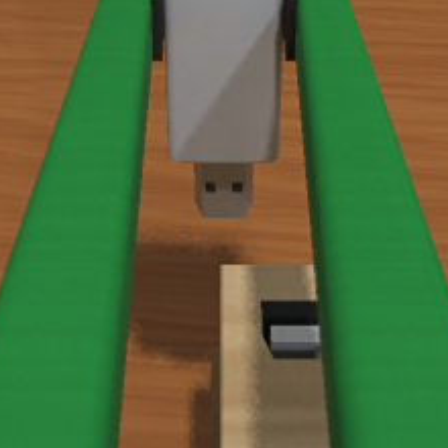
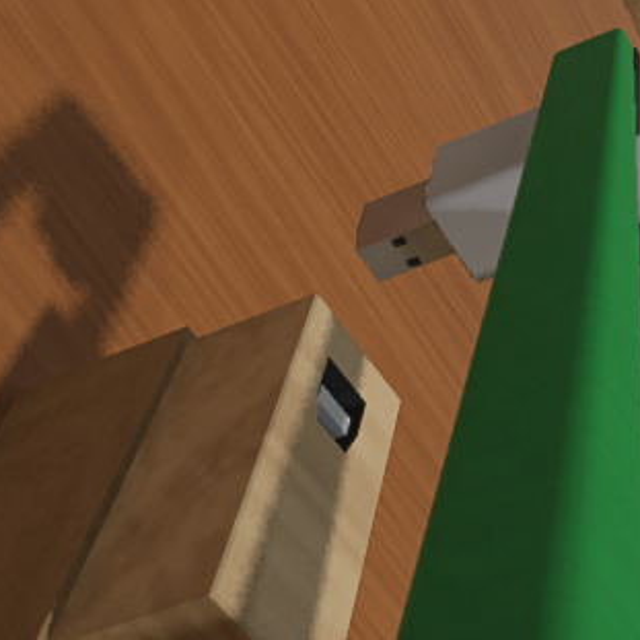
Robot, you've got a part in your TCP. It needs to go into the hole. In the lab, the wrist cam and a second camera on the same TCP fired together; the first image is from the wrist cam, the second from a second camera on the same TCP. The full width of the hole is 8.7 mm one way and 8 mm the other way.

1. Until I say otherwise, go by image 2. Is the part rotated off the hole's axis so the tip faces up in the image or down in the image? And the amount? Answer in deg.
0°
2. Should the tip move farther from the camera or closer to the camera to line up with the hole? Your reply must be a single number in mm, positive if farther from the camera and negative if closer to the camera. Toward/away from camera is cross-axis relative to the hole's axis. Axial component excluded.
-6.1
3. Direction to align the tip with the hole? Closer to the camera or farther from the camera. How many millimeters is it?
Closer, 6.1 mm
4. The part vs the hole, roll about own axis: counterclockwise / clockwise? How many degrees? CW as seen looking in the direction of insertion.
0°
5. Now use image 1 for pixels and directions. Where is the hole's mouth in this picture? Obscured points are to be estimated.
(296, 329)
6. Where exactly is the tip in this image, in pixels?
(223, 197)
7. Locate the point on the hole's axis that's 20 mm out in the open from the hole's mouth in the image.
(301, 213)
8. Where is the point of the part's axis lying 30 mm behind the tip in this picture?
(223, 20)
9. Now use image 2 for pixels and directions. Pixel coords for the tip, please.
(372, 246)
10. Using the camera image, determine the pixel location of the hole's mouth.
(339, 407)
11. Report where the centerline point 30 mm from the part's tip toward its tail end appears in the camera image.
(584, 164)
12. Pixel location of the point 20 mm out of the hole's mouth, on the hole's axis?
(488, 354)
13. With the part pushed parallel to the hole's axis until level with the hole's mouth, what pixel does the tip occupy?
(330, 262)
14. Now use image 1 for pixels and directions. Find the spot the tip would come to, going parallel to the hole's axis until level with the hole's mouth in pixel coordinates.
(223, 230)
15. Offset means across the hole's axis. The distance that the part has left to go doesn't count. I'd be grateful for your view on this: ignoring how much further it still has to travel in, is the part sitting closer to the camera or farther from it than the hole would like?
farther
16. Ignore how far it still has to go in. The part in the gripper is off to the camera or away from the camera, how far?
Away from the camera, 14.6 mm.
